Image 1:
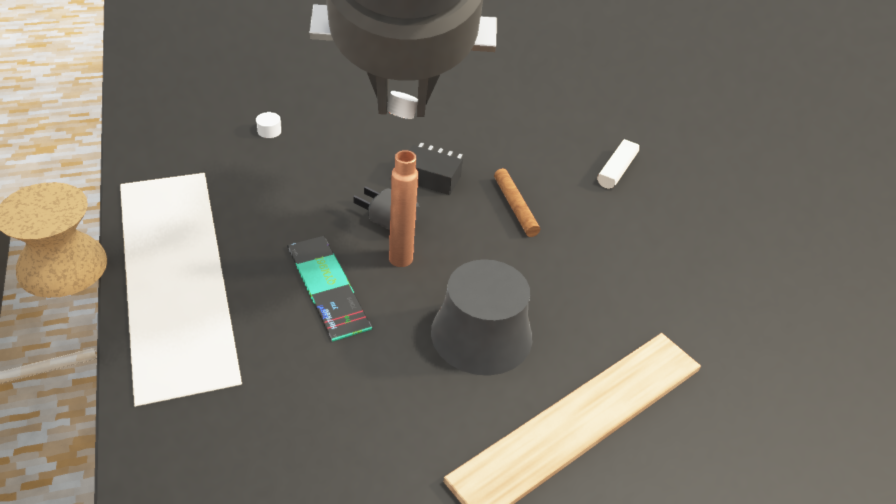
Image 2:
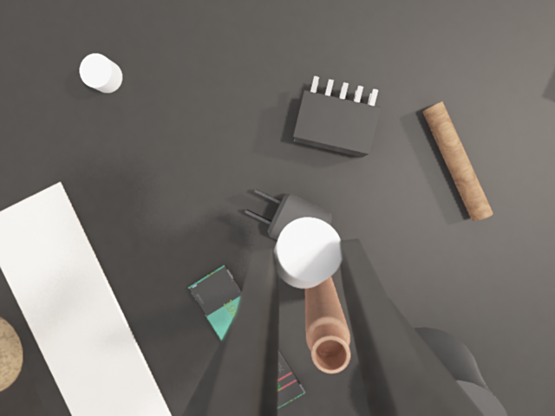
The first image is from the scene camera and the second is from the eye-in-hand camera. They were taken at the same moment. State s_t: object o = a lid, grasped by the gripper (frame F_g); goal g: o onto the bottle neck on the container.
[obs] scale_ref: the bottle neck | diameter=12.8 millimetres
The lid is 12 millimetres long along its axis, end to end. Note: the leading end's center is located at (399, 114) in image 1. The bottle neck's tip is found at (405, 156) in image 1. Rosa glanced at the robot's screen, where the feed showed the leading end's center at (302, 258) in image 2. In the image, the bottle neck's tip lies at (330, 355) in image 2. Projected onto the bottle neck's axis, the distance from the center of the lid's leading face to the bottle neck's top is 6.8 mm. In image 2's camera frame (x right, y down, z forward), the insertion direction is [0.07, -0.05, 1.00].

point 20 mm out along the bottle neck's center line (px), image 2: (337, 390)
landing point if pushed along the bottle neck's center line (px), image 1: (399, 122)
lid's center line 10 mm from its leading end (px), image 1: (404, 98)
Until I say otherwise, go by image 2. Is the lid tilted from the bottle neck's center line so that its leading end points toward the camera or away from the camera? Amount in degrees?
away, 23.5°
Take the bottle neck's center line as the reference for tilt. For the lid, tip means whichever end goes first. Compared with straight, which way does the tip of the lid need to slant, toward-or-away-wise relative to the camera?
Toward the camera
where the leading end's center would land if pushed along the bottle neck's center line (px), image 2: (302, 254)
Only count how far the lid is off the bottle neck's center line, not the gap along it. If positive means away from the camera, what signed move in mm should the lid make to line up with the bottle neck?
+34.9 mm
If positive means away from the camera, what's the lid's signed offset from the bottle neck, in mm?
-34.9 mm
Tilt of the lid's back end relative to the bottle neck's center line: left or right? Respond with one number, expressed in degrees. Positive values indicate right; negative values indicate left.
13.6
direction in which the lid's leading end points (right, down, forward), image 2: [-0.12, 0.36, 0.92]
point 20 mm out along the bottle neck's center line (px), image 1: (407, 129)
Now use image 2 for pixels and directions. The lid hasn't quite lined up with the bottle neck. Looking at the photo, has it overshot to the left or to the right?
It has overshot to the left.
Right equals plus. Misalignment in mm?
-5.2 mm
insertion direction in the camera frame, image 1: [-0.07, 0.71, 0.70]
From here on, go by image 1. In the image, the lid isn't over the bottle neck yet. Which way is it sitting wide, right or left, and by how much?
Left, 4.9 mm
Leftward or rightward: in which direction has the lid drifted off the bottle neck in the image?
Leftward
